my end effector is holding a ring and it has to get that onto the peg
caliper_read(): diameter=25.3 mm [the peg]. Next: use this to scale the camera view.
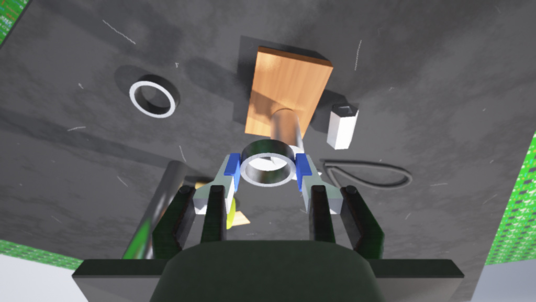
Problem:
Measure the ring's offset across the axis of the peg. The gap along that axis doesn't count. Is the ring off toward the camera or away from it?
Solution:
toward

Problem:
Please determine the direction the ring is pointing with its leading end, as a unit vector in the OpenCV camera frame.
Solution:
[0.00, -0.74, 0.67]

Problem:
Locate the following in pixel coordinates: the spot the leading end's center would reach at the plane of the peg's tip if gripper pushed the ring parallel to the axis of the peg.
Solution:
(267, 145)

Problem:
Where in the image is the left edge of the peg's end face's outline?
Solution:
(273, 160)

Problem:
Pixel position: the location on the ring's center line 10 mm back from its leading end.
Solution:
(268, 169)

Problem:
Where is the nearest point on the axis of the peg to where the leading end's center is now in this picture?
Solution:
(288, 171)

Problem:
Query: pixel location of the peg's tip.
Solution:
(287, 159)

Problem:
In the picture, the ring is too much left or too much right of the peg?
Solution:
Too much left

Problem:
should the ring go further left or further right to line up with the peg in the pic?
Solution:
further right

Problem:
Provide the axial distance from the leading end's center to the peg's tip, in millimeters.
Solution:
10.9 mm
